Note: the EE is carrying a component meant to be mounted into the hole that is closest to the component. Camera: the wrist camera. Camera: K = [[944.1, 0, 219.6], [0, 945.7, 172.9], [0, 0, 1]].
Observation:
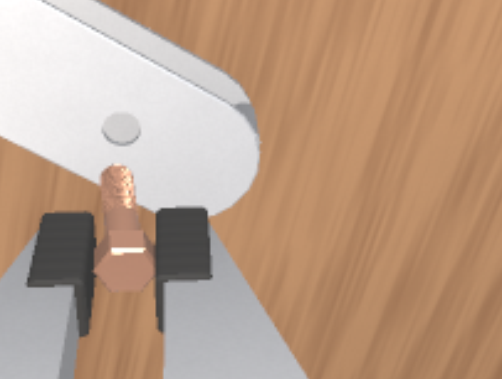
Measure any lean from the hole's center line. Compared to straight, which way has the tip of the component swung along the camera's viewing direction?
Toward the camera

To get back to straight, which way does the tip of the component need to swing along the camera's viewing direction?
Away from the camera

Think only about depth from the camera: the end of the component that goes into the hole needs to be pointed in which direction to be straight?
Away from the camera

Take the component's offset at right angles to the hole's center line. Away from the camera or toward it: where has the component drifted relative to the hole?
Away from it

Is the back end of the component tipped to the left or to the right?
right

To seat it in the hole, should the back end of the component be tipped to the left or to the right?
left

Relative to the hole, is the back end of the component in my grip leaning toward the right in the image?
Yes
